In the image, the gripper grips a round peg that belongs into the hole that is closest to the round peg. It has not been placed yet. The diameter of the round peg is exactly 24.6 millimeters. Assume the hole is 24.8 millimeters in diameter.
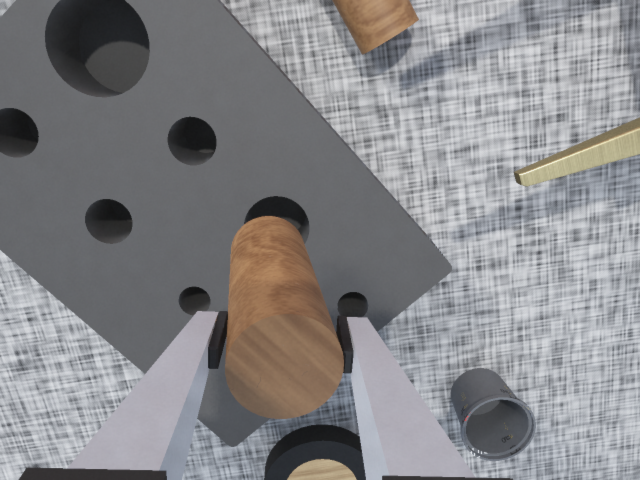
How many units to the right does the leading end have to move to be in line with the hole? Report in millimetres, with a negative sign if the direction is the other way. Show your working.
Leading end at (268, 251), hole at (276, 228)
Gap along the axis ≈ 24.9 mm
Pushed straight in, it lands at (271, 230)
Its miss has a component of 5.2 px to the left
Scale that way ≈ 2.66 px/mm
Offset = 5.2 / 2.66 = 2.0 mm
Answer: 2.0
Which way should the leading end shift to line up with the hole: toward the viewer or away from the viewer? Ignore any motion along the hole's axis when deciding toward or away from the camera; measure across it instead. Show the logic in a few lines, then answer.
Leading end at (268, 251), hole at (276, 228)
Gap along the axis ≈ 24.9 mm
Pushed straight in, it lands at (271, 230)
Its miss has a component of 2.5 px away from the viewer
Scale that way ≈ 2.53 px/mm
Offset = 2.5 / 2.53 = 1.0 mm
Answer: Toward
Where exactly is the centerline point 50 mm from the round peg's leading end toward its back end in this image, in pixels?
(278, 318)
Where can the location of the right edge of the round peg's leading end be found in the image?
(304, 254)
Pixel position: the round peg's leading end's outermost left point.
(231, 248)
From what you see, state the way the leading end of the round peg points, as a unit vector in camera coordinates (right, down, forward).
[-0.13, -0.30, 0.94]
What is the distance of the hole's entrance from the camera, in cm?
20.4 cm
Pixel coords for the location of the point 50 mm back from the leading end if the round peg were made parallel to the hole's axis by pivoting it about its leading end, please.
(258, 317)
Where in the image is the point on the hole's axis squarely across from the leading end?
(274, 249)
